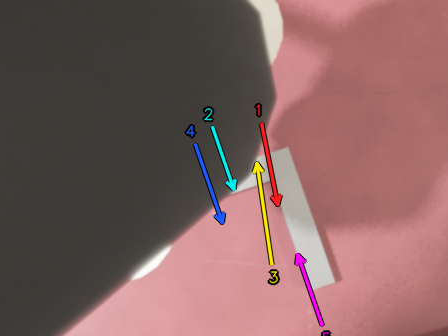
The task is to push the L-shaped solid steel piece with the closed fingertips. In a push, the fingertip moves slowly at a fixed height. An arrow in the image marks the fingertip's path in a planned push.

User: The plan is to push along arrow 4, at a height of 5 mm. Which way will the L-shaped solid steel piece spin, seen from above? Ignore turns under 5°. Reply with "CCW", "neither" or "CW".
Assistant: CCW

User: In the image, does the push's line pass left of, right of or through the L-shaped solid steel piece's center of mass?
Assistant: Left of it

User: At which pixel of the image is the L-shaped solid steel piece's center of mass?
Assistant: (278, 205)

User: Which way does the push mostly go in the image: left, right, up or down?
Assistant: down

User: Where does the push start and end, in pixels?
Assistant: From (195, 144) to (222, 222)
